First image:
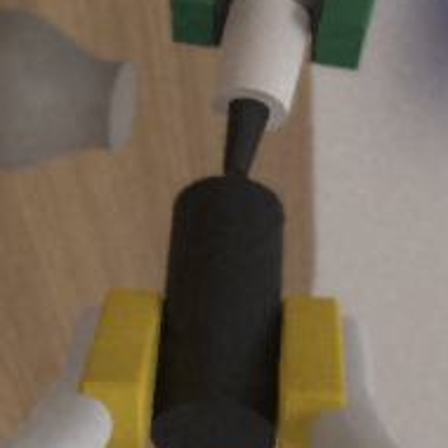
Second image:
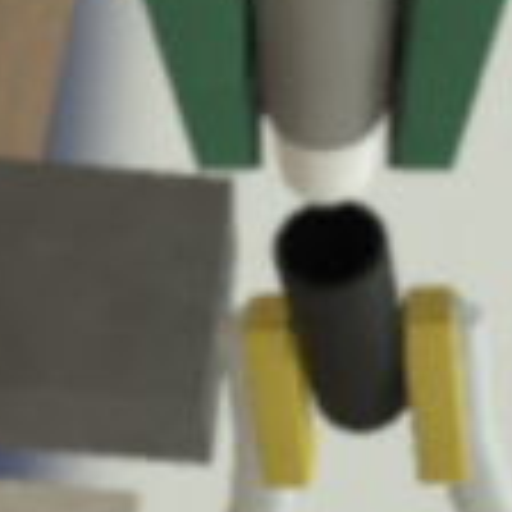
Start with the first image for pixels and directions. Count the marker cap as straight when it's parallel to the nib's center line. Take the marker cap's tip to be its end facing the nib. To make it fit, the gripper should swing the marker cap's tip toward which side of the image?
Right
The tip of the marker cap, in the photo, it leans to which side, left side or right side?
left
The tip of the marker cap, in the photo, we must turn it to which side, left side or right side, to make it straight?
right
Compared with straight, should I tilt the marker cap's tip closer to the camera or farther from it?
Closer to the camera.
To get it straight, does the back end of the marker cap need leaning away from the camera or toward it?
Away from the camera
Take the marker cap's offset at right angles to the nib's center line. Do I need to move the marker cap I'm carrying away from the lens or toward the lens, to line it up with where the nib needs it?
I need to move it away from the lens.
